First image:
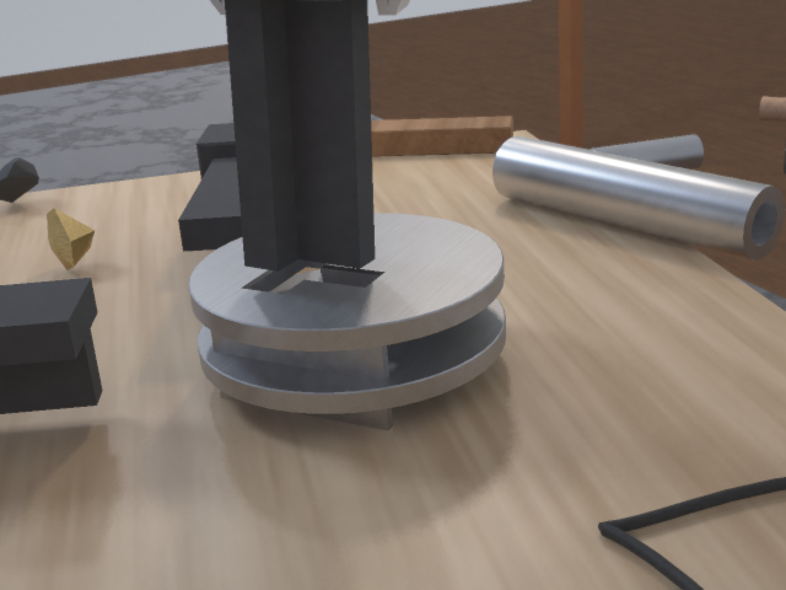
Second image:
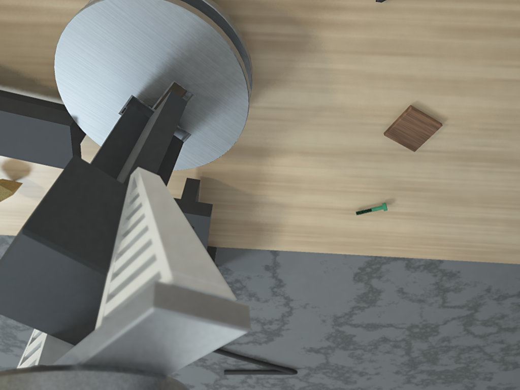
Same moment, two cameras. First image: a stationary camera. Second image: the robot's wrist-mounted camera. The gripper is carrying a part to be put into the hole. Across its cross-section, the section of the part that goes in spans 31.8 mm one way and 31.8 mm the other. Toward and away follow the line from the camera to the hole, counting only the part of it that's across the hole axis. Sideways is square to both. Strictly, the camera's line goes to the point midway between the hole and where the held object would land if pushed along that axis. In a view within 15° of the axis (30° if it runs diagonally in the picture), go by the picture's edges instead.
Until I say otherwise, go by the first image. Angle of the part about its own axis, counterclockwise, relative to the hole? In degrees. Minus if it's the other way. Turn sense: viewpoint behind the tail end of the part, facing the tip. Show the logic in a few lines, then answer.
Across its tip, its midline runs from (274, 249) to (367, 263)
Matched to the hole, that would run from (274, 249) to (367, 263)
So it's rolled about 0°
=> 0
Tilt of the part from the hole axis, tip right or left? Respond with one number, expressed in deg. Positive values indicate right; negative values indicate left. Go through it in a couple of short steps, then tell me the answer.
Tip at (320, 256)
50 mm back along its center line: (311, 86)
If it were straight, that would be at (302, 87)
The difference has a component of 9.0 px right
At about 3.62 px/mm, that's 9.0 / 3.62 = 2.5 mm
Its tail end leans asin(2.5 / 50) = 3° that way, so its tip points left
=> -3
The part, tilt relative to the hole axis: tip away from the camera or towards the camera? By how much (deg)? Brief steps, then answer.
Tip at (320, 256)
50 mm back along its center line: (311, 86)
If it were straight, that would be at (302, 87)
The difference has a component of 0.8 px away from the camera
At about 0.74 px/mm, that's 0.8 / 0.74 = 1.1 mm
Its tail end leans asin(1.1 / 50) = 1° that way, so its tip points towards the camera
=> towards, 1 degree
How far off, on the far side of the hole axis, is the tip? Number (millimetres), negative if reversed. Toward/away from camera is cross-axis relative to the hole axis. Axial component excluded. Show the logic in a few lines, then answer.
The first image: tip at (320, 256), hole at (323, 273)
The second image: tip at (162, 117), hole at (165, 111)
Let g be the gap along the axis, d the offset away from the first image's camera, and s the offset to the right in the first image
s ≈ -0.3 mm
In the first image it looks 4.9 mm out along the axis: 0.93 g + 0.36 d = 4.9
In the second image it looks -0.4 mm across the axis (right is positive): -0.94 d - 0.33 s = -0.4
Solving: g = 5.1 mm, d = 0.5 mm
=> 0.5
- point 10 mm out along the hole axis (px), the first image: (319, 241)
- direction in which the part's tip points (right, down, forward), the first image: [0.02, 0.93, 0.37]
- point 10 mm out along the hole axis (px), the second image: (161, 122)
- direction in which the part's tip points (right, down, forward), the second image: [0.07, -0.65, 0.76]
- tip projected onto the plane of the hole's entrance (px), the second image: (164, 112)
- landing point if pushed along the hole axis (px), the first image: (321, 272)
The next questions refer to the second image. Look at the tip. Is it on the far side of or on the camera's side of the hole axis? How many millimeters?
far side, 0.5 mm
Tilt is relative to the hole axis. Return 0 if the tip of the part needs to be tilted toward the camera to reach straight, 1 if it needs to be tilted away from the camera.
0
